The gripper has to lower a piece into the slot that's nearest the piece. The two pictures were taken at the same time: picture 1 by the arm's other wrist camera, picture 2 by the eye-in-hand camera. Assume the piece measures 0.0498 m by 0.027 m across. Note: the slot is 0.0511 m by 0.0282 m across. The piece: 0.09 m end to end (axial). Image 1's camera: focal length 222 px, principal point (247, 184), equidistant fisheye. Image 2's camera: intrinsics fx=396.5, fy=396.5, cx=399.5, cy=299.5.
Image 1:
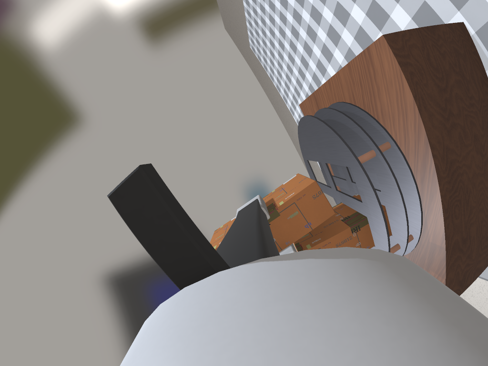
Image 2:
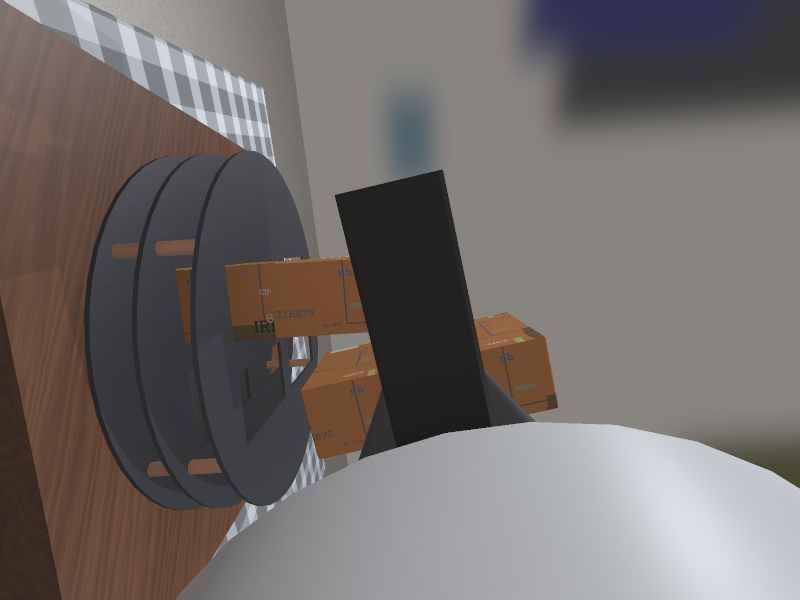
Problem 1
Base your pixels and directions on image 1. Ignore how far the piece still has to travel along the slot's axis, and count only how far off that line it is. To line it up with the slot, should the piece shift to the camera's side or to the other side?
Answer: the other side

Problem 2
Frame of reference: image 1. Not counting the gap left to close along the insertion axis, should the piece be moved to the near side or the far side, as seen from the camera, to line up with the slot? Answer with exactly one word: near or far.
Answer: far

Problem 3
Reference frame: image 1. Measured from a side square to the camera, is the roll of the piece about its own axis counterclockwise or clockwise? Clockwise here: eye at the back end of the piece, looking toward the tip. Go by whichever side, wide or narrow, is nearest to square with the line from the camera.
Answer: clockwise

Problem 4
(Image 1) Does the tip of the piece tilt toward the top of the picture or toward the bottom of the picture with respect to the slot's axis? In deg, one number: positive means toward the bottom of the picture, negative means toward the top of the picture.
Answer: -9

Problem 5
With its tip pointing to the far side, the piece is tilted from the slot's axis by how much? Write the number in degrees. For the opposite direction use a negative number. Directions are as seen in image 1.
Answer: -3

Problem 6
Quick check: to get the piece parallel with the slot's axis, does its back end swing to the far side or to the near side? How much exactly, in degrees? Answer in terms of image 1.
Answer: near side, 3 degrees
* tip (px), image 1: (315, 190)
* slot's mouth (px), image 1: (342, 180)
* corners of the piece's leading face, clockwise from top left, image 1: (298, 173), (316, 180), (335, 212), (314, 197)
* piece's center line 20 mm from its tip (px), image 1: (293, 205)
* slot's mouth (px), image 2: (265, 386)
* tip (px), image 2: (322, 399)
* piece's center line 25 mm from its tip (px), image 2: (379, 386)
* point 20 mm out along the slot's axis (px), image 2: (311, 383)
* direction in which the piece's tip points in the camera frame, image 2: [-0.97, 0.22, 0.03]
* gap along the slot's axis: 25.6 mm
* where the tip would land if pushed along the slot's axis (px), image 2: (262, 402)
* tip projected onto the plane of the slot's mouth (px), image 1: (343, 176)
